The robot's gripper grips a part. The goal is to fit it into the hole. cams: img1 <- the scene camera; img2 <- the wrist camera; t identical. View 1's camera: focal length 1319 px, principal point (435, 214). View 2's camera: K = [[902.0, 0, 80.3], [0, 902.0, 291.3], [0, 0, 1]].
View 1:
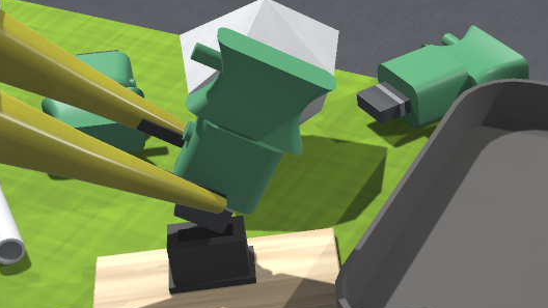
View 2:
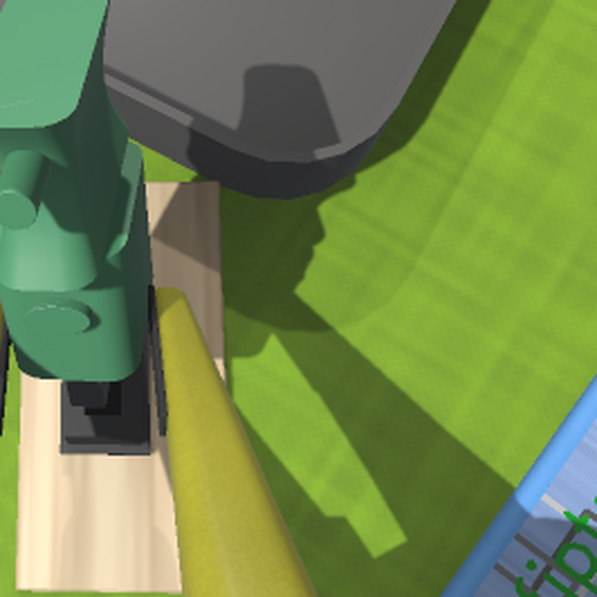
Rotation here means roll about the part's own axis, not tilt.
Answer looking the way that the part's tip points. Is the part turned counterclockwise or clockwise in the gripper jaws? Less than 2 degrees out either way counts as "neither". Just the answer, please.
clockwise
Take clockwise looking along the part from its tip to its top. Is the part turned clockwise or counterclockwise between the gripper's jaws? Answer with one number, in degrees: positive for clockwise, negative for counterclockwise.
-9
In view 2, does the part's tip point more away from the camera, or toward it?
away
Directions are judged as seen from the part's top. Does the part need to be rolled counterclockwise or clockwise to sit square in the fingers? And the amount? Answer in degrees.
counterclockwise, 9 degrees
